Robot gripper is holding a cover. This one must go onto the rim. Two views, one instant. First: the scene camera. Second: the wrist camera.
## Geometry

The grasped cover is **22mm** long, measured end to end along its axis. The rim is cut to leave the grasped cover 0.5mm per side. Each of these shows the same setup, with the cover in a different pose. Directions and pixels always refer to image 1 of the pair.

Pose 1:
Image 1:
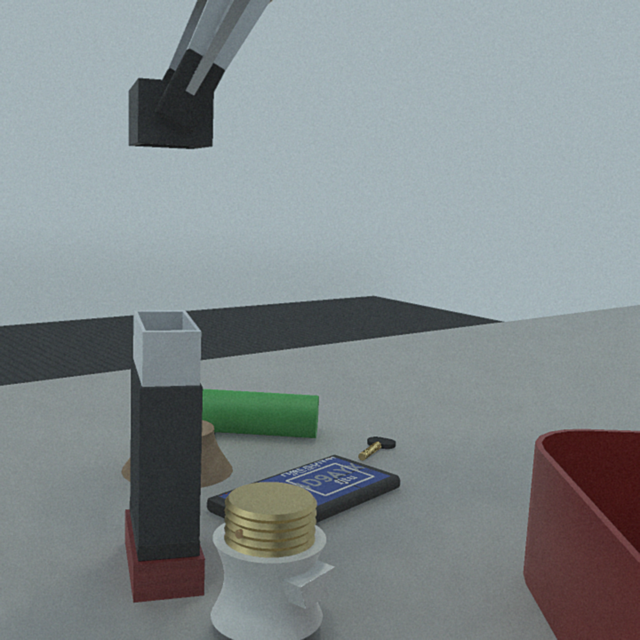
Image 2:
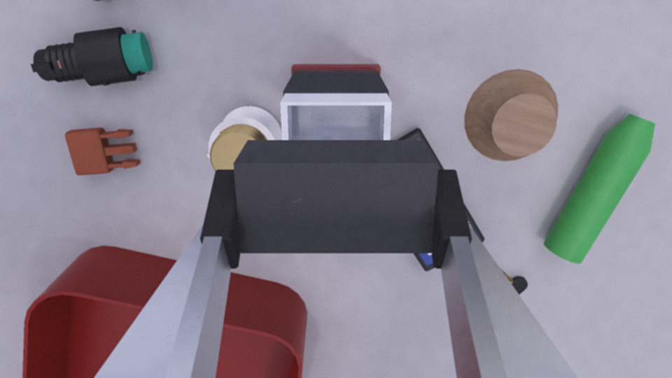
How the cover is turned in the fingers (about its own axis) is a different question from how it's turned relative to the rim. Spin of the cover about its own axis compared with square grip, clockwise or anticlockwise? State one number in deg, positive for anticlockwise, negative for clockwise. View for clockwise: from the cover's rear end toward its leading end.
0
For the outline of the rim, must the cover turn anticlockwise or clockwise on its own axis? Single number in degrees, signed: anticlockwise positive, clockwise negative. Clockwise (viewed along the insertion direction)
0
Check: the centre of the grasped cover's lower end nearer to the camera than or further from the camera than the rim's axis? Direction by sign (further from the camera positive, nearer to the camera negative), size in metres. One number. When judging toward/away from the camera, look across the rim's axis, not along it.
0.0000
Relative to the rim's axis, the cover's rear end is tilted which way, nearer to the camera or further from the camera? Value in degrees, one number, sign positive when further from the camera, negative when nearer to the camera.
0
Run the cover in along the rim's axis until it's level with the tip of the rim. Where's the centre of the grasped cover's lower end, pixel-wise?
(165, 320)
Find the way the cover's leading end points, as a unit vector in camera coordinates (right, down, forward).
[-0.04, 0.98, 0.17]
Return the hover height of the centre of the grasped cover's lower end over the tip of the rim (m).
0.0673

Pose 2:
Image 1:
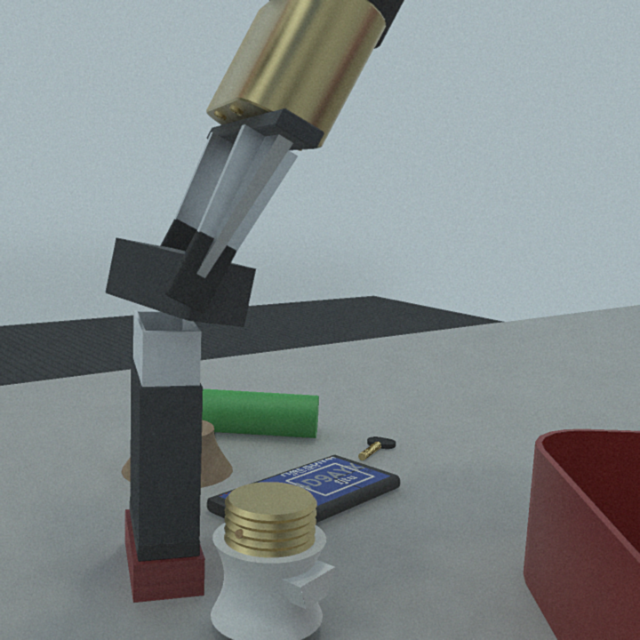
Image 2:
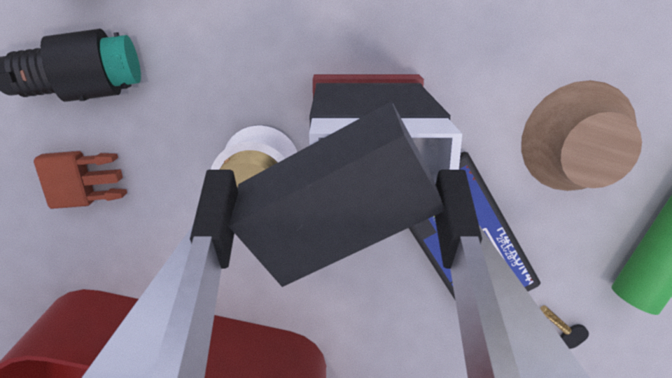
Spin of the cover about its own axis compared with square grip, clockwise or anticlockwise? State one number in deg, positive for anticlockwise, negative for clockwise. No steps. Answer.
30
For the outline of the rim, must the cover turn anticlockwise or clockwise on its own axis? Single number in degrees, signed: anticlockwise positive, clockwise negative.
-30
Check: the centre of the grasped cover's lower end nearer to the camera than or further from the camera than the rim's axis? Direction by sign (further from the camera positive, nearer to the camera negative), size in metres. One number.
-0.0159
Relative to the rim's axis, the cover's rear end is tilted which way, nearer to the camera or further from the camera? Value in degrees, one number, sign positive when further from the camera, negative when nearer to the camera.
4
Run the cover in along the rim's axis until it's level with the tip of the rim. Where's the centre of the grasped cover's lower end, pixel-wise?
(172, 327)
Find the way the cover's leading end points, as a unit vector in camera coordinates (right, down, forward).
[-0.21, 0.98, 0.07]
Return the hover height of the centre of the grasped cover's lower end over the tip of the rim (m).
0.0069

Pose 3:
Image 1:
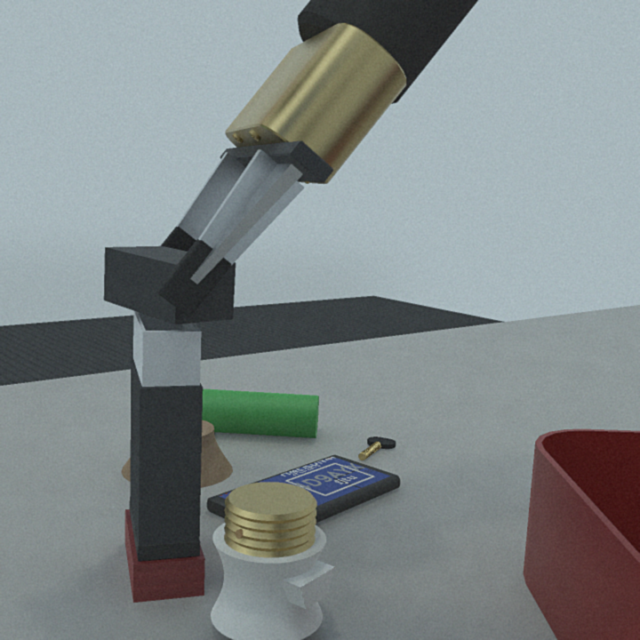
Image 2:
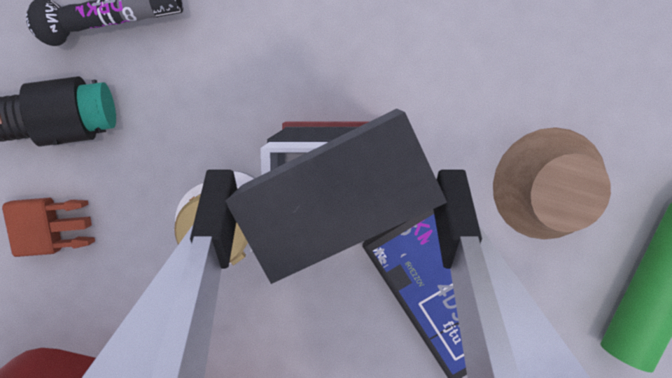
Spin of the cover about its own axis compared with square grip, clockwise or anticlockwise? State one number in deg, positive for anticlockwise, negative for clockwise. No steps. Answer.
26
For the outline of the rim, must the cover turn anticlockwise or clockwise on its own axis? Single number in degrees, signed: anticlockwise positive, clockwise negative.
-26
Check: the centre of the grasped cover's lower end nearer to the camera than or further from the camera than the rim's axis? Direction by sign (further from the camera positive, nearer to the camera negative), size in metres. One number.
0.0001
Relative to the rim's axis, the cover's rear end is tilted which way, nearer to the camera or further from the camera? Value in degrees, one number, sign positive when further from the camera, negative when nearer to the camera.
-1
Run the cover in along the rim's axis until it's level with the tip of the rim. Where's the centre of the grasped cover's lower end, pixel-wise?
(166, 320)
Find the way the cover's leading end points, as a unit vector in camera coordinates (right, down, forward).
[-0.07, 0.98, 0.18]
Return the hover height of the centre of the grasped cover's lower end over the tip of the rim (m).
0.0042

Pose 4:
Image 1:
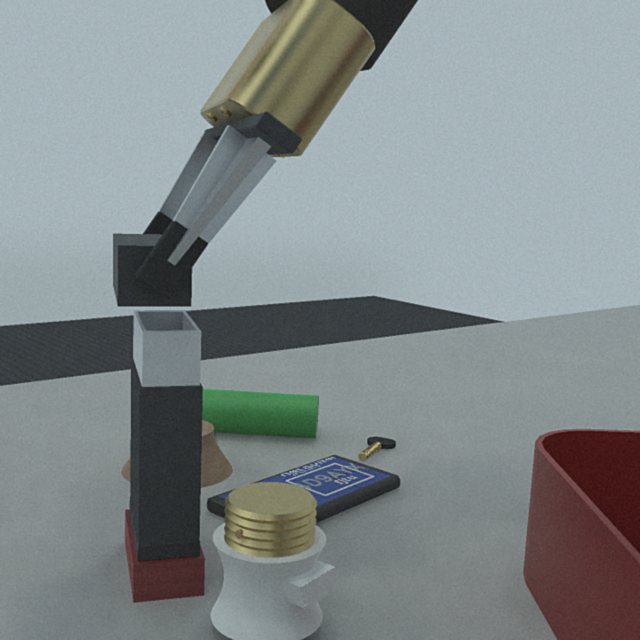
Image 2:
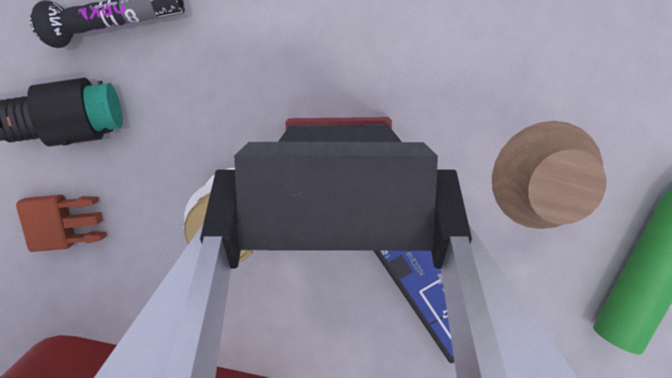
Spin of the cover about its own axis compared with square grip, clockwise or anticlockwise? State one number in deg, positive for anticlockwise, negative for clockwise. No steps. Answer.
0
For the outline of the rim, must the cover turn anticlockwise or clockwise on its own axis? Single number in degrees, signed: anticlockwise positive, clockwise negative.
1
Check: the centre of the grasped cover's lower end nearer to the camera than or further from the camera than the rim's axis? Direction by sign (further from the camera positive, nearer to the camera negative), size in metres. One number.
-0.0019
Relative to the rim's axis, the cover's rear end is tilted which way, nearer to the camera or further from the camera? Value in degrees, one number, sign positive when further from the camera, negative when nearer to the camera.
0
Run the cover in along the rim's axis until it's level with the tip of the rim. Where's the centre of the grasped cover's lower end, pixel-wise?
(149, 321)
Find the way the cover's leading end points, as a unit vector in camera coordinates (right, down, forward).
[-0.04, 0.98, 0.17]
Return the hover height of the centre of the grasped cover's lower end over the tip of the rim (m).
0.0099
